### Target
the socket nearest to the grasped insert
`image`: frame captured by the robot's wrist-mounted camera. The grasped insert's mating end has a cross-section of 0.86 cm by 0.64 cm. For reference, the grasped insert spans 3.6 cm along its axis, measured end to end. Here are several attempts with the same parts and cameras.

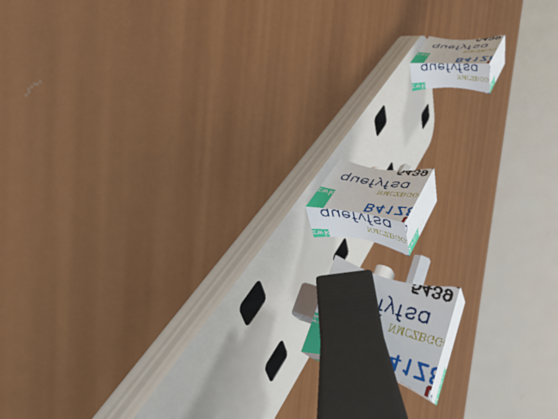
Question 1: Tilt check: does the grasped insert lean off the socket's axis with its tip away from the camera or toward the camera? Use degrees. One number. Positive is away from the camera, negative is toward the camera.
-3
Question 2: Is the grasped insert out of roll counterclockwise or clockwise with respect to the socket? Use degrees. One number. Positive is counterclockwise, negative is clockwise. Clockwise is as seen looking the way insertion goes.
+25

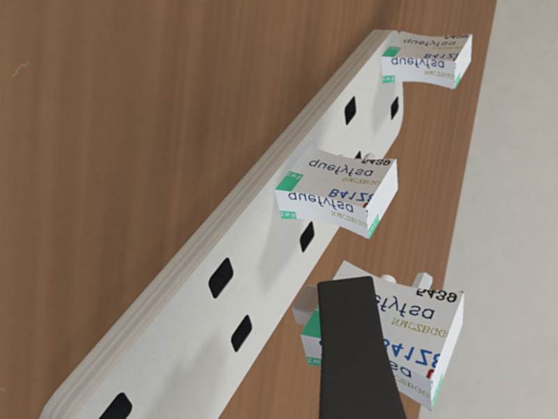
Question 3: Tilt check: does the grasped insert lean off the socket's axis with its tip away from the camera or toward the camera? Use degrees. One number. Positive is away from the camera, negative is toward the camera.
0
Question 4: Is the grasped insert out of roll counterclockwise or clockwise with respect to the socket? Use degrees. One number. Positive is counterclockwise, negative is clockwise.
0
